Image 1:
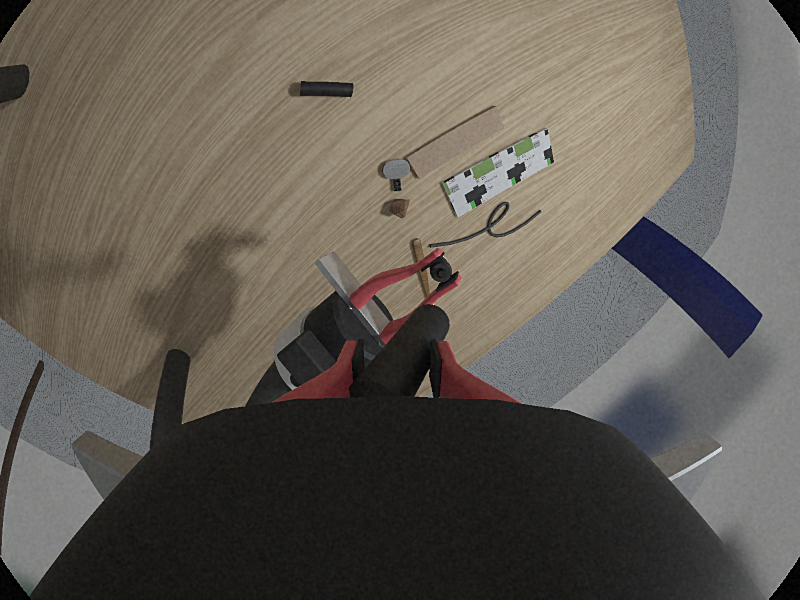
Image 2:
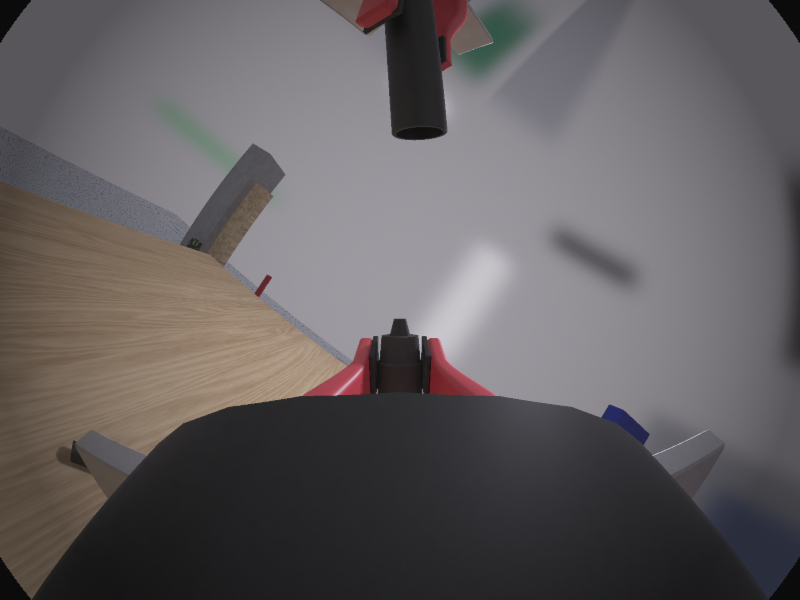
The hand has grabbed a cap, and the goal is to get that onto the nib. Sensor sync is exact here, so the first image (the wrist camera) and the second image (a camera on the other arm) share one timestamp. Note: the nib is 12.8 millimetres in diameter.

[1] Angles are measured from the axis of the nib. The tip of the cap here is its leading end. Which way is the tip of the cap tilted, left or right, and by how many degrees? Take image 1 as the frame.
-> Right, 16 degrees
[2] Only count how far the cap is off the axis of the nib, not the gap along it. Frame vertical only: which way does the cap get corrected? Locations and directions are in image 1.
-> Toward the top
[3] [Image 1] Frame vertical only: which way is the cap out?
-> Toward the bottom
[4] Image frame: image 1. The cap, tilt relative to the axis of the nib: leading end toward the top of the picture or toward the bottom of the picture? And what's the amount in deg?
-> 8 degrees up
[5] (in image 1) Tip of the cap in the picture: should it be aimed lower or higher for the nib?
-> lower
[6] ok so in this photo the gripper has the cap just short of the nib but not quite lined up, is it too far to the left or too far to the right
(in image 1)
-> too far to the left
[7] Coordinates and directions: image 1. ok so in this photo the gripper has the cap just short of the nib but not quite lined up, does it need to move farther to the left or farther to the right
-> farther to the right
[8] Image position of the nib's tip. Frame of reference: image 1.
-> (441, 274)
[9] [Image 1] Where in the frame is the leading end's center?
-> (430, 322)
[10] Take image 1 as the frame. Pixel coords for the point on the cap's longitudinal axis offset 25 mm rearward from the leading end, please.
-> (411, 351)
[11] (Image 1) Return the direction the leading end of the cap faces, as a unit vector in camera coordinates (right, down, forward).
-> [0.36, -0.34, 0.87]
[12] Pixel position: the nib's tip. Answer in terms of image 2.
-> (400, 318)
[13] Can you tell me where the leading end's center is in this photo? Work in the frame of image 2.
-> (419, 133)
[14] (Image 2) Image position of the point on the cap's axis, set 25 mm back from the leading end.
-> (414, 64)
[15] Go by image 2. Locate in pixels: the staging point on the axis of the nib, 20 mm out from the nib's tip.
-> (399, 254)
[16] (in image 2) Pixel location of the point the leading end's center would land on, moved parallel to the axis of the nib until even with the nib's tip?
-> (422, 320)
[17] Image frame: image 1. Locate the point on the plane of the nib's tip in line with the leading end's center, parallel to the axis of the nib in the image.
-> (429, 295)
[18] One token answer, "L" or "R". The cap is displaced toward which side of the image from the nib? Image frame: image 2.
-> R
